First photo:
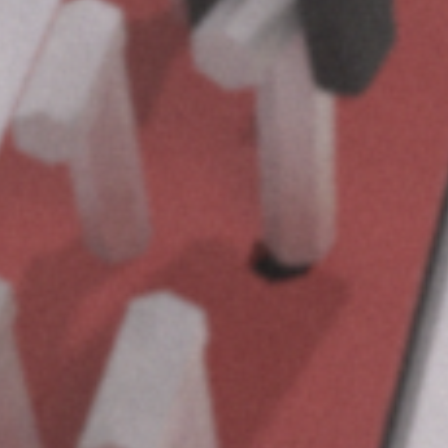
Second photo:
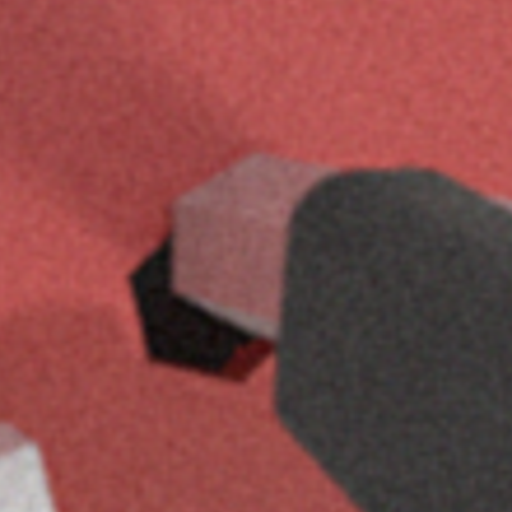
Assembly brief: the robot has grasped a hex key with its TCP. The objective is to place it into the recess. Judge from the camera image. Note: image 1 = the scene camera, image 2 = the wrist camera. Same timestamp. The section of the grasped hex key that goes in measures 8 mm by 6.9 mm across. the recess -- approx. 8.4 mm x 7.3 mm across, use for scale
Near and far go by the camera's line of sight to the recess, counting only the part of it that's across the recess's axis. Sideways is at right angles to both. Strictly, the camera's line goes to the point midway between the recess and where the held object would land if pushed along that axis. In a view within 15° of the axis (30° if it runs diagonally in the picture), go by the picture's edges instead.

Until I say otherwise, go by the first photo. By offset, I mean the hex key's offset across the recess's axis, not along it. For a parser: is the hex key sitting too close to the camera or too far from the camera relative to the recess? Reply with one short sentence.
It is too far from the camera.

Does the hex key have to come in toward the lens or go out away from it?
in

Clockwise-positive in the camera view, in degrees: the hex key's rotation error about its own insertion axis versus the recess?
14°

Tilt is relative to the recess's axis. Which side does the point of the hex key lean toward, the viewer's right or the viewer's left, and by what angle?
The viewer's left, 3°

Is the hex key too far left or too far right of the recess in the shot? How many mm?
Right, 2.3 mm

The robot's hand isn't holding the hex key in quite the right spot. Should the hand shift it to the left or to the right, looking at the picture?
It should shift it to the left.

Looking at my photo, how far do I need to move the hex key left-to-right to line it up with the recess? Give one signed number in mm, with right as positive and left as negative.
-2.3 mm
